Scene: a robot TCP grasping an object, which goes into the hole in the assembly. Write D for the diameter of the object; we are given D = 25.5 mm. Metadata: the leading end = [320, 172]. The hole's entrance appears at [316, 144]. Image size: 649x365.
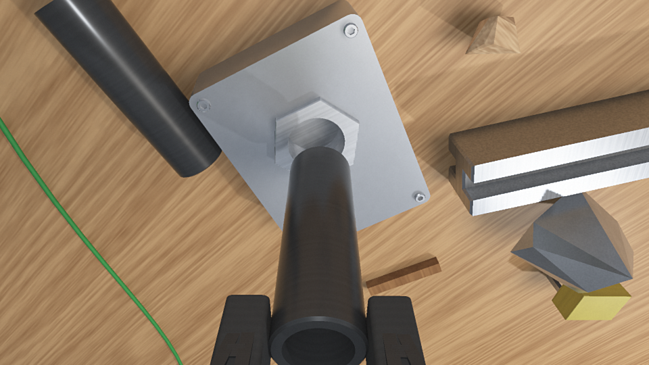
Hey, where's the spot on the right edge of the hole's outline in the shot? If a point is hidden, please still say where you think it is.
[344, 138]
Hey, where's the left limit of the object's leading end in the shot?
[290, 177]
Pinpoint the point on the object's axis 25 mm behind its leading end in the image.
[319, 208]
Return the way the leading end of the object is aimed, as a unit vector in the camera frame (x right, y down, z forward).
[0.00, -0.55, 0.83]
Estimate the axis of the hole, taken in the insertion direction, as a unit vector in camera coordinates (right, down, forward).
[-0.12, -0.57, 0.81]
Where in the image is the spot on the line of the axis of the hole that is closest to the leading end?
[320, 162]
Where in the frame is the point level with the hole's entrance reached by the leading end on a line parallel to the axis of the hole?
[316, 153]
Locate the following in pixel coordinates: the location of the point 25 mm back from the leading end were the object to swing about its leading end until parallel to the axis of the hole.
[327, 210]
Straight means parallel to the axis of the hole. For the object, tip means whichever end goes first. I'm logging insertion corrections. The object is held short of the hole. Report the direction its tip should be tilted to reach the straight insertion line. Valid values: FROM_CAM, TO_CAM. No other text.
TO_CAM
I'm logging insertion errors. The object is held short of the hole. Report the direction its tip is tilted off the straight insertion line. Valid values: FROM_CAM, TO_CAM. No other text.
FROM_CAM
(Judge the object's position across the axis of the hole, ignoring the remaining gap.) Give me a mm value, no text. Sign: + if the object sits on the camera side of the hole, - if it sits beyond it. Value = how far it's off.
-5.0
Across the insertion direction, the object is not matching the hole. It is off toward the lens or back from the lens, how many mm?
Back from the lens, 5.0 mm.
